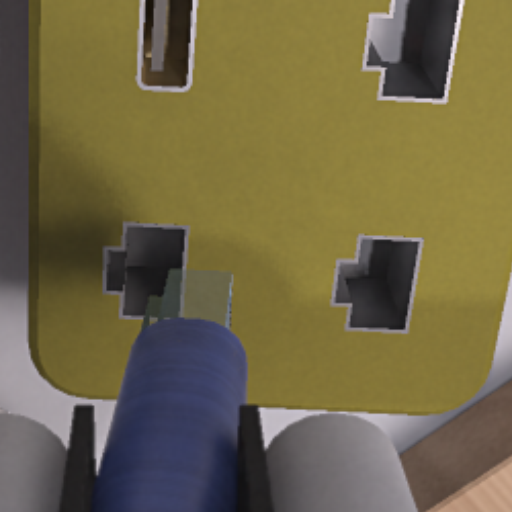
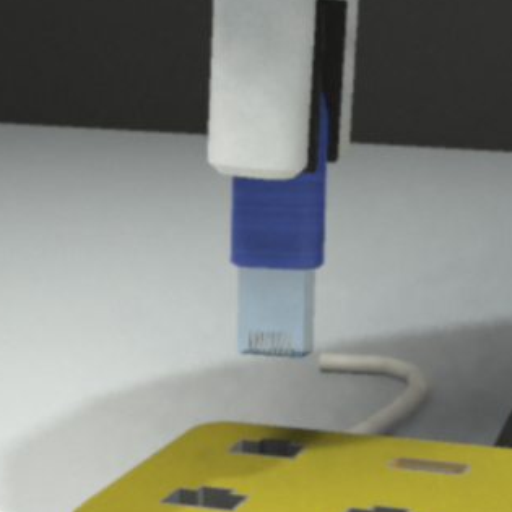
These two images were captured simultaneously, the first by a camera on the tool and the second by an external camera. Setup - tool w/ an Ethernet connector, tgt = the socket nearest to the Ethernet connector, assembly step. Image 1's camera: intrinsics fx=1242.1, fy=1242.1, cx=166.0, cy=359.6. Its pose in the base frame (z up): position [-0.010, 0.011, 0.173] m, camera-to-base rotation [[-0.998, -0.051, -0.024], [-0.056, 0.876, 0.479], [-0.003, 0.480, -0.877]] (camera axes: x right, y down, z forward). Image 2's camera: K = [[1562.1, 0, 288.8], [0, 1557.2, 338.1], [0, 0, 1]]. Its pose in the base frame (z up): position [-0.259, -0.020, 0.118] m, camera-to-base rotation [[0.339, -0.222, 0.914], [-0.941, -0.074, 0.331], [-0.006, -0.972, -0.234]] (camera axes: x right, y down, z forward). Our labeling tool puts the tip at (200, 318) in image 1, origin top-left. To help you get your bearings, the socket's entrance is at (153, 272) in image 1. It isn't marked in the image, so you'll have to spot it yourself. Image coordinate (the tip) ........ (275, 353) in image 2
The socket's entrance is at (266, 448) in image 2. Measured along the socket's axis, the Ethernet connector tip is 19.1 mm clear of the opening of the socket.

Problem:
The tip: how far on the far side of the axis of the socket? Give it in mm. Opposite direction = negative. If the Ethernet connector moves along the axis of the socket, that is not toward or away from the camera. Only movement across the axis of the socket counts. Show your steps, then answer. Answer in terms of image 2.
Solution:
Image 2: tip at (275, 353), socket at (266, 448)
Image 1: tip at (200, 318), socket at (153, 272)
Let g be the gap along the axis, d the offset away from image 2's camera, and s the offset to the right in image 2
s ≈ 1.7 mm
In image 2 it looks 16.4 mm out along the axis: 0.95 g + 0.3 d = 16.4
In image 1 it looks 5.2 mm across the axis (right is positive): -0.94 d - 0.33 s = 5.2
Solving: g = 19.2 mm, d = -6.1 mm
=> -6.1

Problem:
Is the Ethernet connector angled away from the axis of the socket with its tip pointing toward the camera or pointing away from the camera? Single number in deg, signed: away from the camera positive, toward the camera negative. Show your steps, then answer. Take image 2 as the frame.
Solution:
If it were straight, the Ethernet connector would be seen about 76° from end-on
It's seen about 81° from end-on
Its tail end leans 81 - 76 = 5° away from the camera, so its tip points toward the camera
=> -5
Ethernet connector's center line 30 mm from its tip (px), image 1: (173, 472)
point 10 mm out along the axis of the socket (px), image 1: (152, 309)
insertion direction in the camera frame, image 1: [0.00, -0.48, 0.88]
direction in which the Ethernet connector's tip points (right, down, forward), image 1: [0.10, -0.48, 0.87]
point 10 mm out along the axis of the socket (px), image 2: (266, 394)
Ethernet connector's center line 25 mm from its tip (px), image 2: (278, 206)
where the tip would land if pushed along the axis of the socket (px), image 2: (276, 459)
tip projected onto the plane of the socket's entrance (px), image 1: (197, 247)
